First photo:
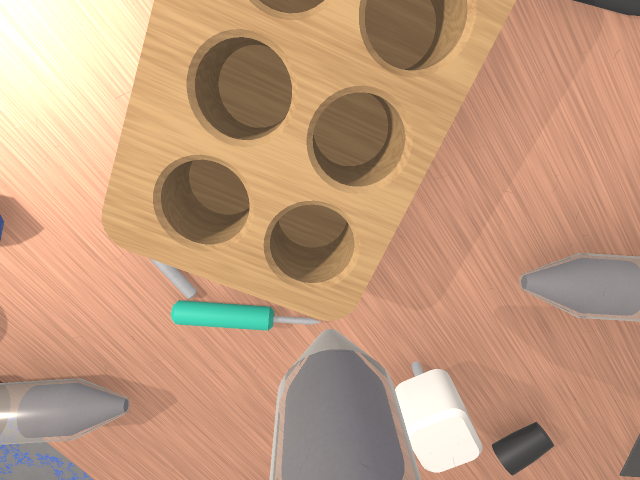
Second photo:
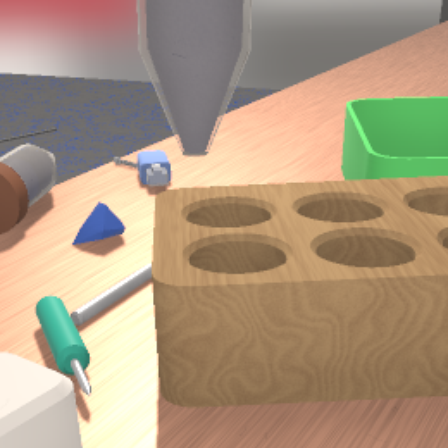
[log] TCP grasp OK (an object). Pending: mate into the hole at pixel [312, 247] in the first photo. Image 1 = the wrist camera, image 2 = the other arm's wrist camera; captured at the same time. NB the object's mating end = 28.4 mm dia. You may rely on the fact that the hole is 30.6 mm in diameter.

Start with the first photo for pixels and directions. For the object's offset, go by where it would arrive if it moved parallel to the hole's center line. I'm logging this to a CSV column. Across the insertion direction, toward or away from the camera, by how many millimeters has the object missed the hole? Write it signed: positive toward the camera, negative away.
-16.0
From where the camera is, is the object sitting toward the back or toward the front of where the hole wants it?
back
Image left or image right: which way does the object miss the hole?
Image right
